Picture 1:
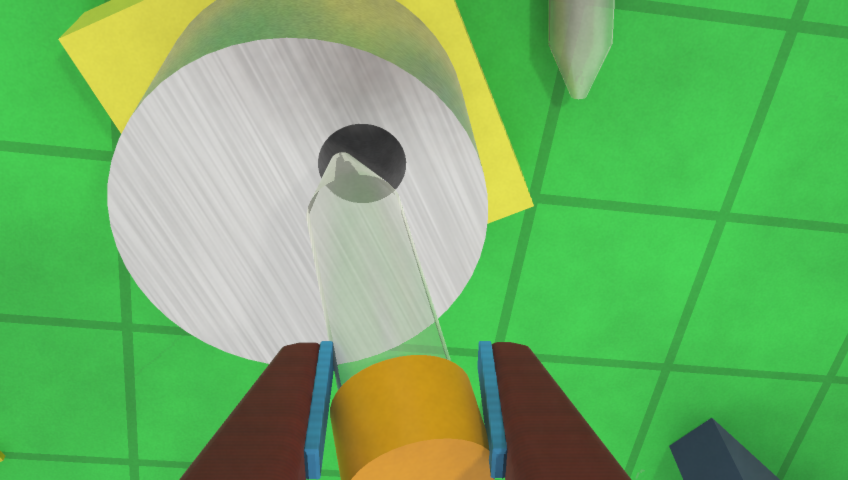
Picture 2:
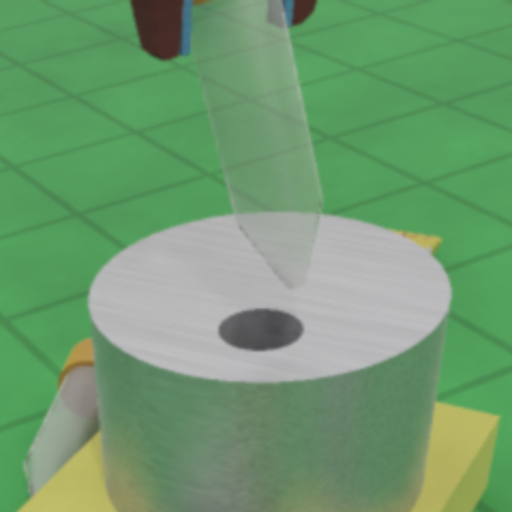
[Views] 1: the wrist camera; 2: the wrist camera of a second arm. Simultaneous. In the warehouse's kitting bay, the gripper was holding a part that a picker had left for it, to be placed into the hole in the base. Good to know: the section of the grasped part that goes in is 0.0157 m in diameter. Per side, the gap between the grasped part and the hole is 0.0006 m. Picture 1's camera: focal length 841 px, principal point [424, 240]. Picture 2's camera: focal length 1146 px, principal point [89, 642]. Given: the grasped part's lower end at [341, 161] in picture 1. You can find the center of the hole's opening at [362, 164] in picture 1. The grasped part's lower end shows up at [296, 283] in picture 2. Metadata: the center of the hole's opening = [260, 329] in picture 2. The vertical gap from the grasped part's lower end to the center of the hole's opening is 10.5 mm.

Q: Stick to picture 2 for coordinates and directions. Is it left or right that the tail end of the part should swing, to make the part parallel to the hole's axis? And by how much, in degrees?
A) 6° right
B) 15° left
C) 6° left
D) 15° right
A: D
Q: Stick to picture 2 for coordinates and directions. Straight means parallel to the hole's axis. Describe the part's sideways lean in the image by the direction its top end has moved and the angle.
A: Left, 15°
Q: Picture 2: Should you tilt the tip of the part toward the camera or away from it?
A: away
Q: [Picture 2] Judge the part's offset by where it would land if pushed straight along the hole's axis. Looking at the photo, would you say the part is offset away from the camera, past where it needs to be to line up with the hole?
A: No
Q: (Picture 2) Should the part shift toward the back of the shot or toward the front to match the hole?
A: Toward the back
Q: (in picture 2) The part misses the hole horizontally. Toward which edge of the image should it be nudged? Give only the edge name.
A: left
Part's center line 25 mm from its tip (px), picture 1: [365, 257]
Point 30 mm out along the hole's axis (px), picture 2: [264, 177]
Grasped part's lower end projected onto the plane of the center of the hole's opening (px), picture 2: [294, 334]
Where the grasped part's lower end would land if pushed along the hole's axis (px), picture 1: [343, 136]
